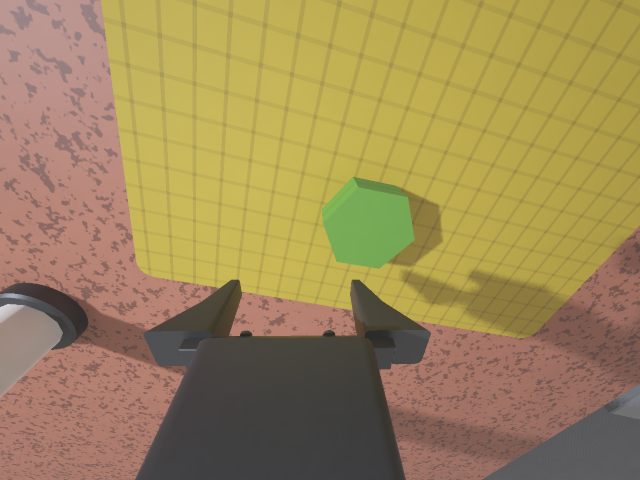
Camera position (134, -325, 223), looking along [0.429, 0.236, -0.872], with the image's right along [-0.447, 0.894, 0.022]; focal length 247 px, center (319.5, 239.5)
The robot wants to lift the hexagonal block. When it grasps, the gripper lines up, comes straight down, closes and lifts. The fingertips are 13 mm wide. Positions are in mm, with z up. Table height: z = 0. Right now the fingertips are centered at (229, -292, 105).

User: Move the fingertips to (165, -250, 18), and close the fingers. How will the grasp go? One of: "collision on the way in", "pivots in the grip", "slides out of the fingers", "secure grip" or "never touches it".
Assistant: slides out of the fingers
